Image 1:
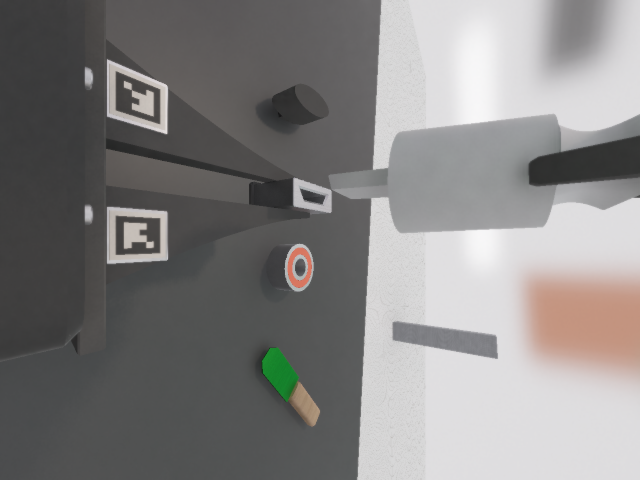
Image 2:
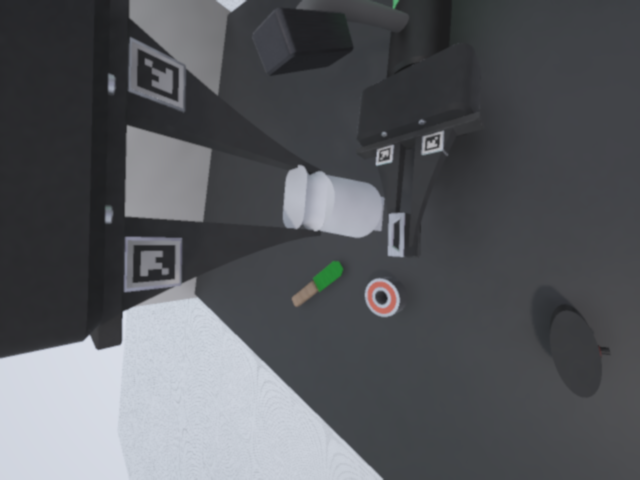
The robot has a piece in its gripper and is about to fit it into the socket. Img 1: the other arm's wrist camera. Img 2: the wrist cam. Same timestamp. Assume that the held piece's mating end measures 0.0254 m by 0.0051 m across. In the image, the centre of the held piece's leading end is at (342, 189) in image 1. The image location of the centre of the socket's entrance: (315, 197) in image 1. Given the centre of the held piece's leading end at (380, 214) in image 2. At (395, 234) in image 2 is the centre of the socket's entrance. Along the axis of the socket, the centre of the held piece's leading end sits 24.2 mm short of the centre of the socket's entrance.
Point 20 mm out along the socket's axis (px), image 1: (348, 193)
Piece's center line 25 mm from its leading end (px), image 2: (360, 210)
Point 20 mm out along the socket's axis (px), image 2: (383, 233)
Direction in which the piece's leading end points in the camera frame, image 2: [0.73, 0.04, 0.68]
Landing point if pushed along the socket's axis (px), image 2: (395, 217)
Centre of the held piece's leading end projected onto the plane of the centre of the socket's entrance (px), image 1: (298, 194)
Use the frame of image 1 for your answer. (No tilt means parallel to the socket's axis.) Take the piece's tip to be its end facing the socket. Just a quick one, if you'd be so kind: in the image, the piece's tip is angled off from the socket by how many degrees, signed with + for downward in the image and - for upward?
-2.3°
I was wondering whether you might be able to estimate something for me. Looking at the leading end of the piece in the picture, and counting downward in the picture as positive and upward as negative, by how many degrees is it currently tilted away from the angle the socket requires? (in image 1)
-2.3°
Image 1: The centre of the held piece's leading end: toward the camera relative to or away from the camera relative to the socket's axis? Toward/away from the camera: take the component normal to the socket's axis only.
Toward
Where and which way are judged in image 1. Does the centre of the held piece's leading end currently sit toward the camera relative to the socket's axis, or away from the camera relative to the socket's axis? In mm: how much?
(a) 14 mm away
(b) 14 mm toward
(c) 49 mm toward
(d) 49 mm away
b
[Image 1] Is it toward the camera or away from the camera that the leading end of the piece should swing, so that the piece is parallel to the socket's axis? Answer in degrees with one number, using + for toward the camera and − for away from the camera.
1.3
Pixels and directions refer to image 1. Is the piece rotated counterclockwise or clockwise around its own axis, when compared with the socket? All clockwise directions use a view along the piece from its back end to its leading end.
Clockwise
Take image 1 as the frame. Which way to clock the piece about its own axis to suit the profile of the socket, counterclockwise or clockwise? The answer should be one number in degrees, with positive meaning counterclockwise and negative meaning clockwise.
4.4
